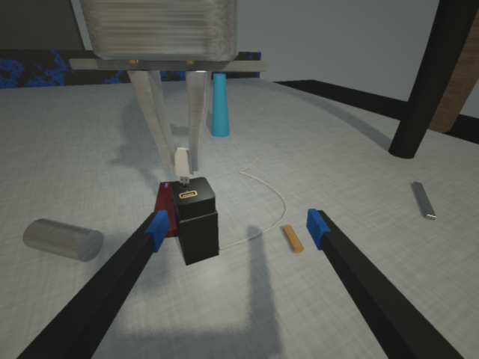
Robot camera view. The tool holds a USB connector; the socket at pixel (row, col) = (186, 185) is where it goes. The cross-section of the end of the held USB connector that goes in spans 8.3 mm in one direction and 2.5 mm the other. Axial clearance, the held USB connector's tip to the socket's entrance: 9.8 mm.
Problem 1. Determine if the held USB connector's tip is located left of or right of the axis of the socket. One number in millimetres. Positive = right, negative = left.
+0.1

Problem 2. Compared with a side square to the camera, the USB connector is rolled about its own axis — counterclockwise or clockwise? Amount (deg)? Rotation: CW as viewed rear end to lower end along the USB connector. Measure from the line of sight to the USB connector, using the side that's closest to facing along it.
Can't tell exactly from this view: somewhere between 28° clockwise and 18° counterclockwise. A closer look or another angle would help.
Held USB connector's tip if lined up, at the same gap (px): (183,177)
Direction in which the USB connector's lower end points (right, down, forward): [-0.08, 0.90, 0.43]

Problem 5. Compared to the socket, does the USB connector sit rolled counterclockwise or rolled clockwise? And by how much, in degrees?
Unclear from this view: probably between 61° clockwise and 15° clockwise. A closer look or another angle would help.
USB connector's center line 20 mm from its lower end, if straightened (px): (182,162)
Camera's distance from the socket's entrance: 21.1 cm
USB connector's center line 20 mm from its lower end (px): (184,160)

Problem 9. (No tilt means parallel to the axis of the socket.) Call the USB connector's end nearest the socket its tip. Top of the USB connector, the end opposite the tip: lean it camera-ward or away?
Camera-ward

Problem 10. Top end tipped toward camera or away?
away
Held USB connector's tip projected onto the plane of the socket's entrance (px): (185,192)
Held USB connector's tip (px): (184,182)

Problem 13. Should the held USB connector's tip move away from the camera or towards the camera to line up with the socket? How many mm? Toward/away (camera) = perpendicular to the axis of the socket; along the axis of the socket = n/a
8.3 mm away

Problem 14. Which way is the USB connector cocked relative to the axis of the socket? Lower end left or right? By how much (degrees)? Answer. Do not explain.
5° left
